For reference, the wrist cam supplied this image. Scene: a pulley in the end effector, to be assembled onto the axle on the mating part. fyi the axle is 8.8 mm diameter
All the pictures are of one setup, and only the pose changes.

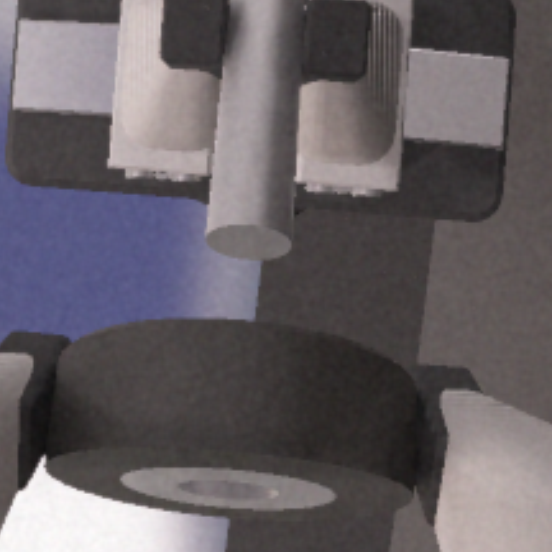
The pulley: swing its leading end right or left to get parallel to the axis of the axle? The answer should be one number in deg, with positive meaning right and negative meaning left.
0
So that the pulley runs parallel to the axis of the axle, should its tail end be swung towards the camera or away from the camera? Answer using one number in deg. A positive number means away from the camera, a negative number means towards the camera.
0

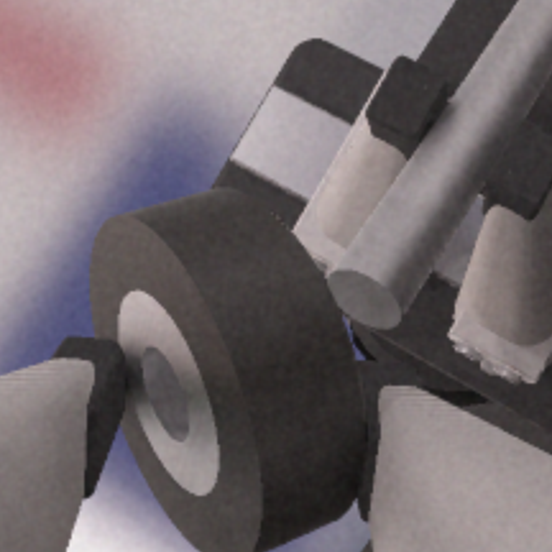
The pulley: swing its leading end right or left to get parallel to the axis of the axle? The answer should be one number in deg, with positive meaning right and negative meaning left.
-31
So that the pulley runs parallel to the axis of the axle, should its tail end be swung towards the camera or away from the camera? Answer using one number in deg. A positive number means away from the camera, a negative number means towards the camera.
6
